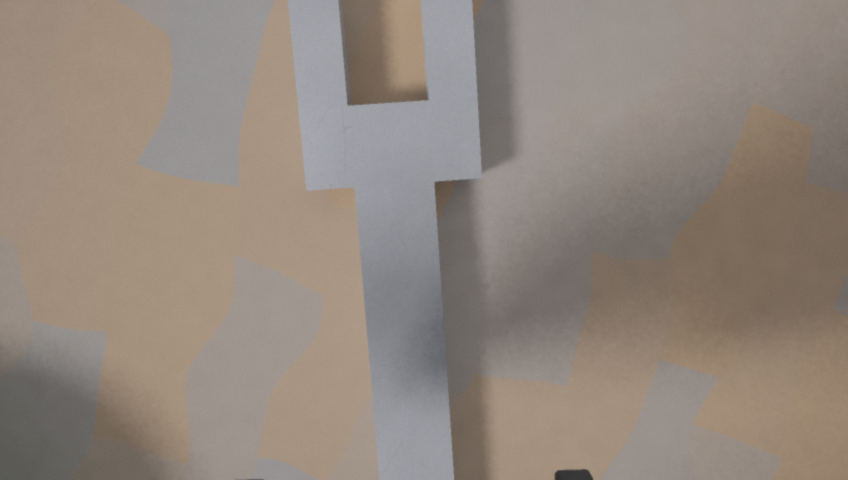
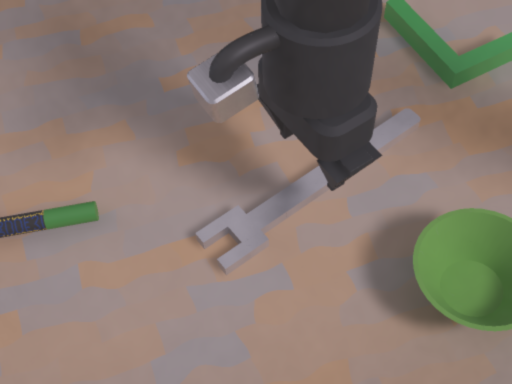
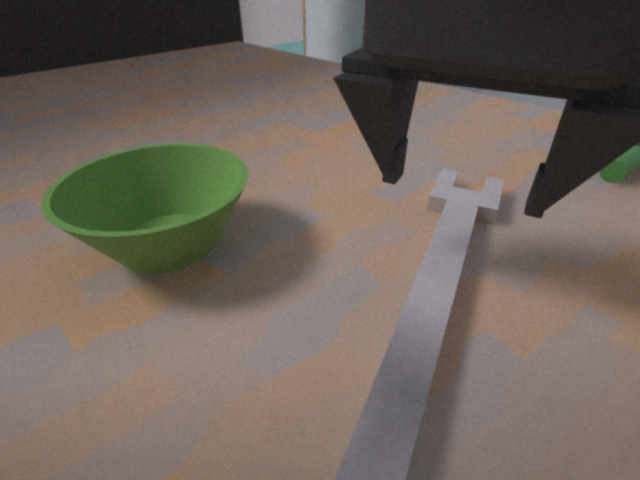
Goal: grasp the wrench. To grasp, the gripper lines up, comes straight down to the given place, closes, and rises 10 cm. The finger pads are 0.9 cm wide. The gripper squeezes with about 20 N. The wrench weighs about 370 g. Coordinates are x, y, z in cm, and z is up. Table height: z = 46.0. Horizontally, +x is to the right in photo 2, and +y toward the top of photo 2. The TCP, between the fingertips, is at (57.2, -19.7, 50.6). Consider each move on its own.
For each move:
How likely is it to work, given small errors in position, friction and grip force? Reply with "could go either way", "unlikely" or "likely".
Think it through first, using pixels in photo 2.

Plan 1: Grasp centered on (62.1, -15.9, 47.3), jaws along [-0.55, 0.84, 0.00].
Open fingertips: (347, 122) and (387, 164)
Their height above the table: 1.3 cm
Way in: clear.
Between the pads: nothing. They close 0.3 cm short of it.
Answer: unlikely

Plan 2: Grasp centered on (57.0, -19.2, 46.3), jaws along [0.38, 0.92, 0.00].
Open fingertips: (295, 209) and (318, 159)
Their height above the table: 0.3 cm
Way in: a finger hits the wrench at (288, 203).
Answer: unlikely

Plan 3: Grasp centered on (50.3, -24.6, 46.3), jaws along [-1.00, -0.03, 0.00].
Open fingertips: (189, 244) and (257, 241)
Their height above the table: 0.3 cm
Way in: a finger hits the wrench at (265, 242).
Answer: unlikely

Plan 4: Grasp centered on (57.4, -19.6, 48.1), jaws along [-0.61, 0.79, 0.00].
Open fingertips: (291, 154) and (334, 197)
Their height above the table: 2.1 cm
Way in: clear.
Between the pads: nothing. They close 1.0 cm short of it.
Answer: unlikely
